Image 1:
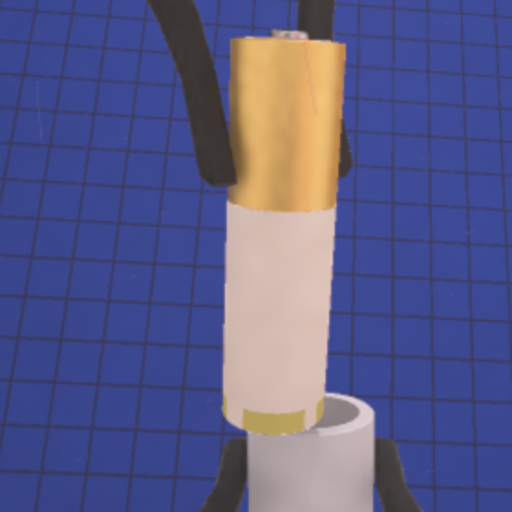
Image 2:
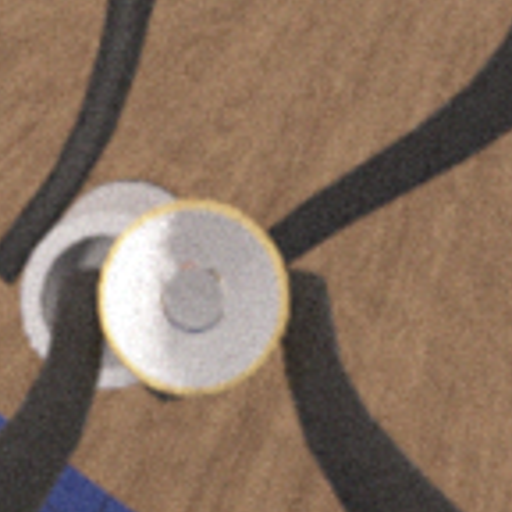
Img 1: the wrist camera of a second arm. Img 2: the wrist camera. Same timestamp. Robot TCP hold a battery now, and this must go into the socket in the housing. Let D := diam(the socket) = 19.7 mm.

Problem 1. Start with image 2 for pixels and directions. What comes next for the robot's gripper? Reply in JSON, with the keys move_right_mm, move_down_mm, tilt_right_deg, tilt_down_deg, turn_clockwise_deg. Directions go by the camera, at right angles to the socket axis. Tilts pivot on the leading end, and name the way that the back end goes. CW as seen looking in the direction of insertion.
{"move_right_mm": -13.3, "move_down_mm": 6.4, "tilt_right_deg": -3, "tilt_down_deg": 9, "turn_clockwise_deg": 0}
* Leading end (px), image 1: [273, 410]
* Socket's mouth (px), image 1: [310, 410]
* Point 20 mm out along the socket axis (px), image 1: [311, 313]
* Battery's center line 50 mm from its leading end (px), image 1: [284, 135]
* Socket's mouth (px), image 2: [105, 301]
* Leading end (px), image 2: [193, 264]
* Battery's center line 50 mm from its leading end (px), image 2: [193, 287]
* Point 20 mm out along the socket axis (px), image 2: [87, 337]
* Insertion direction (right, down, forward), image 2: [0.05, 0.04, 1.00]
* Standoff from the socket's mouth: 4.5 mm
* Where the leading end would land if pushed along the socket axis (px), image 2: [195, 257]
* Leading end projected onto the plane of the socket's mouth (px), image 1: [273, 434]

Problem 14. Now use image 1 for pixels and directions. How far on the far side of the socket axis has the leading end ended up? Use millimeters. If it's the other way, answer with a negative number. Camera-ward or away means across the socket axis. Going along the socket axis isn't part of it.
-12.9

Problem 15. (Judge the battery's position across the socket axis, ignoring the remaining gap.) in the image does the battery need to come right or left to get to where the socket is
right

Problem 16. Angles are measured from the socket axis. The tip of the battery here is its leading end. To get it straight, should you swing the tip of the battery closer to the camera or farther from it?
closer
